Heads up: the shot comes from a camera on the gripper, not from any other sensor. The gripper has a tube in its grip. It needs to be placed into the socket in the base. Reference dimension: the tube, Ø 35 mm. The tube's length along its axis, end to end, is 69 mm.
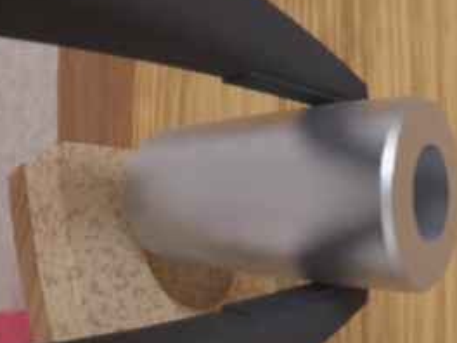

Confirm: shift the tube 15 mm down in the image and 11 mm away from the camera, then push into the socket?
No. Tilt the tube's back end 15° up in the image and 11° away from the camera, pivoting on its tip. Then make that move, and slide it straight in.
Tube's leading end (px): (179, 194)
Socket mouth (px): (196, 243)
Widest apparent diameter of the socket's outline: 130 px
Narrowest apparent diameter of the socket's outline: 87 px
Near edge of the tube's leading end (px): (124, 209)
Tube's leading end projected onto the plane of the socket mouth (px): (153, 206)
